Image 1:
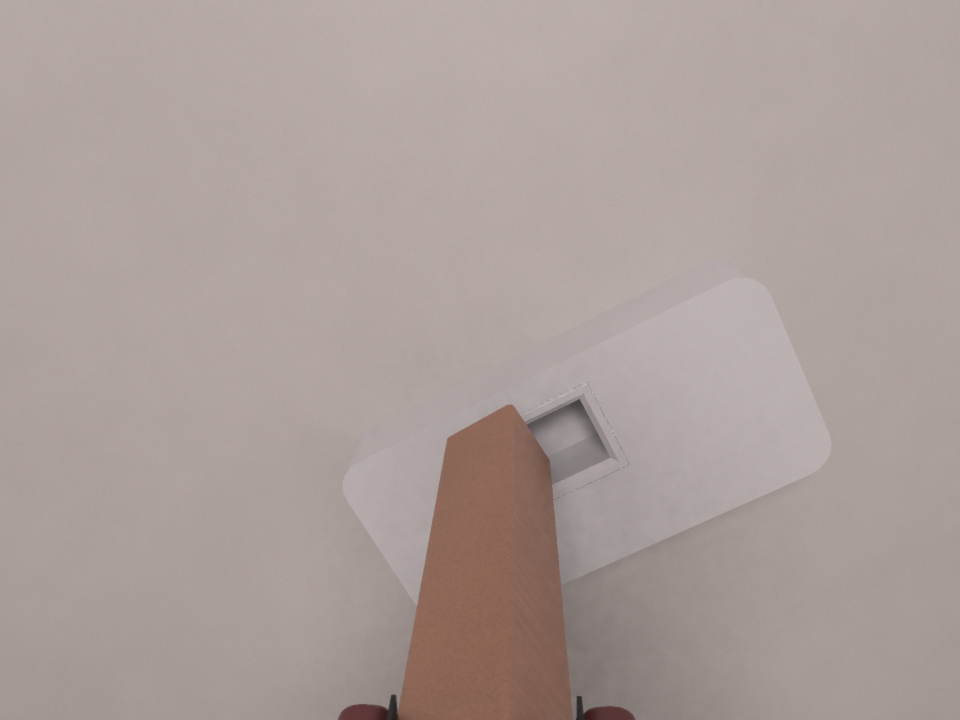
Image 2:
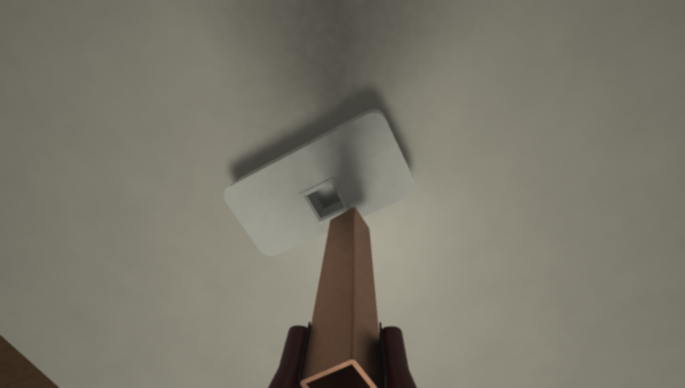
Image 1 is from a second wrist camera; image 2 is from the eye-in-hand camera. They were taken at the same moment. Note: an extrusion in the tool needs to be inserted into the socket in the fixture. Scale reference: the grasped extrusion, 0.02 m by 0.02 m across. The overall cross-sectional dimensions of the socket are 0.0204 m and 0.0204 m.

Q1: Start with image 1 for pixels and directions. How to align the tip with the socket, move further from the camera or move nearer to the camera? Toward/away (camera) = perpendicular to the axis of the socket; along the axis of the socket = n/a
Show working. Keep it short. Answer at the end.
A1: Image 1: tip at (498, 451), socket at (563, 446)
Image 2: tip at (349, 225), socket at (325, 202)
Let g be the gap along the axis, d the offset away from image 1's camera, and s the offset to the right in image 1
s ≈ -17.4 mm
In image 1 it looks -2.4 mm out along the axis: 0.44 g + 0.89 d + 0.08 s = -2.4
In image 2 it looks 9.1 mm out along the axis: 0.41 g - 0.81 d + 0.42 s = 9.1
Solving: g = 19.1 mm, d = -10.6 mm
Answer: Further
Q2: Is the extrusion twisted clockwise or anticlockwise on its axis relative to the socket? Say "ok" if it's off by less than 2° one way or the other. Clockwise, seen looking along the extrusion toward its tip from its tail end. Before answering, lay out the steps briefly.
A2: Across its tip, its midline runs from (465, 469) to (532, 433)
Matched to the socket, that would run from (463, 467) to (533, 435)
So it's rolled about 4° anticlockwise
Answer: Anticlockwise
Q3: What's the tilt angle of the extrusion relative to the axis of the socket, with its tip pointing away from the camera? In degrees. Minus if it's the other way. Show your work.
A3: If it were straight, the extrusion would be seen about 26° from end-on
It's seen about 27° from end-on
Its tail end leans 27 - 26 = 1° further from the camera, so its tip points nearer to the camera
Answer: -1
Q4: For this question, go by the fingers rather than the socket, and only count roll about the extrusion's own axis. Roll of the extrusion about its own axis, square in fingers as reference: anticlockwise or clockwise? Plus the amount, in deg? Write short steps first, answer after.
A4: Across its tip, its midline runs from (465, 469) to (532, 433)
Square in the fingers, that would run from (459, 451) to (537, 451)
So it's rolled about 30° anticlockwise
Answer: 30° anticlockwise
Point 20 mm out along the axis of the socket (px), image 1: (571, 480)
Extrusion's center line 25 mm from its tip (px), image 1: (496, 501)
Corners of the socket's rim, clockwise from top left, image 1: (514, 433), (580, 401), (611, 460), (546, 490)
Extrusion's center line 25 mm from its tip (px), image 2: (349, 244)
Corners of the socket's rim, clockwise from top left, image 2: (306, 196), (331, 184), (344, 208), (320, 219)
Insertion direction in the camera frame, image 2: [0.08, -0.36, 0.93]
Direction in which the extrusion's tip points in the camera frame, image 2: [0.04, -0.35, 0.94]
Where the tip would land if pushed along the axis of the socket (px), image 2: (351, 213)
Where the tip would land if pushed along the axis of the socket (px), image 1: (496, 421)
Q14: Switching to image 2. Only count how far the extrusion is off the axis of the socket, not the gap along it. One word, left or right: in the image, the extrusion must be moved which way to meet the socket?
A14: left
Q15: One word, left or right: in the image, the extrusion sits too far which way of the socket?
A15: right
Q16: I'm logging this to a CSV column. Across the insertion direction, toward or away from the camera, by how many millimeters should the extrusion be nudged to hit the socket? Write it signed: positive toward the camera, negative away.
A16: 3.5
